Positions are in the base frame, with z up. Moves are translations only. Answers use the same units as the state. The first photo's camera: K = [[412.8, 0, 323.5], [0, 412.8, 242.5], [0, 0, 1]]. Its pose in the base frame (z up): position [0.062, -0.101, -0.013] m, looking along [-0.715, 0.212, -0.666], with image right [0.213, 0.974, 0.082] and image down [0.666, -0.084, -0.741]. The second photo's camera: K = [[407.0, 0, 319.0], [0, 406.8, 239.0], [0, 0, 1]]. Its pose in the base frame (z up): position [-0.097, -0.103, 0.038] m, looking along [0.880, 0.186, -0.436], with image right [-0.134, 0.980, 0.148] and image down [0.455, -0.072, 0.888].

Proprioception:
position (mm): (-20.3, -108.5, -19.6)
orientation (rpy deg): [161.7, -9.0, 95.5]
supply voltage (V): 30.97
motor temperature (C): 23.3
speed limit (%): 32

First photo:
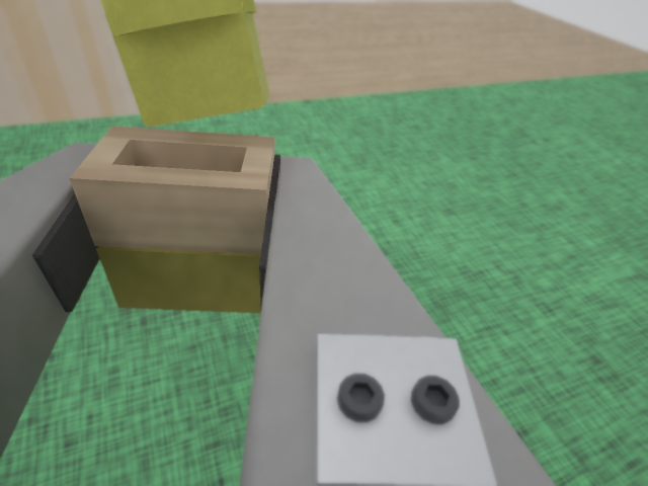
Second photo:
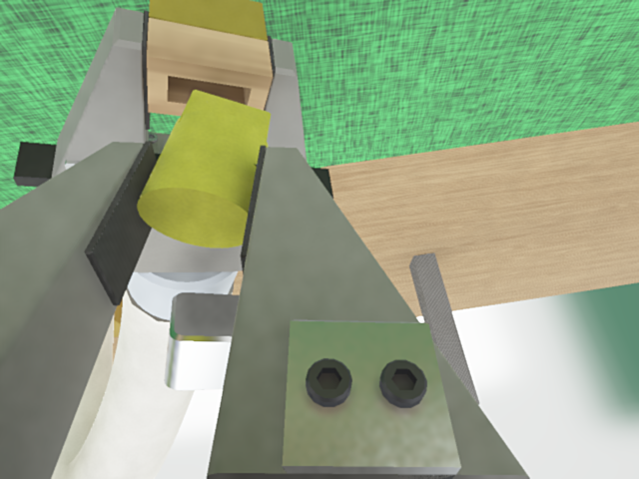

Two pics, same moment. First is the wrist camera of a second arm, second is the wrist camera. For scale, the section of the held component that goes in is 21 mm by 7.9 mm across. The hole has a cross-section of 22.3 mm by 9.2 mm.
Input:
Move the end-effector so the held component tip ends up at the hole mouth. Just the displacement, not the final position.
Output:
(0.7, -5.6, -7.7)

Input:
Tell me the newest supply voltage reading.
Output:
30.97 V

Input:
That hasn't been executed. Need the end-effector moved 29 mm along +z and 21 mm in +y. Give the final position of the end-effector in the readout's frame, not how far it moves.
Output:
(-20.3, -87.5, 9.4)
